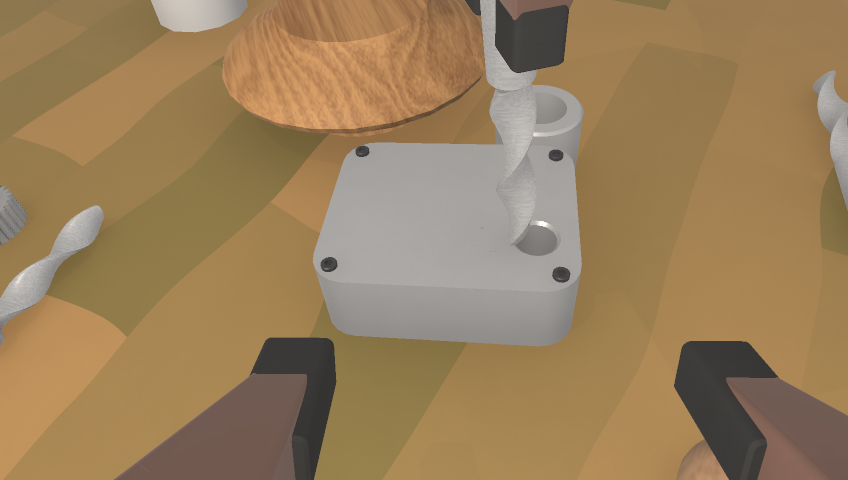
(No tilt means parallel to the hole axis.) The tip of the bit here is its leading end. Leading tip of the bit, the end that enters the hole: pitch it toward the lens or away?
Toward the lens
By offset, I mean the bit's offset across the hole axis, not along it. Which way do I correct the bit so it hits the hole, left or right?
right
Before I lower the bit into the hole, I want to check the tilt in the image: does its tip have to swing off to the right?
No
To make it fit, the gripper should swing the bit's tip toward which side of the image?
Left
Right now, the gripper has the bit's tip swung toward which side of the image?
Right
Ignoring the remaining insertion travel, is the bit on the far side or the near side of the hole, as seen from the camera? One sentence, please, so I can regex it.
It is on the near side.
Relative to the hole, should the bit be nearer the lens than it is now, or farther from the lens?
Farther
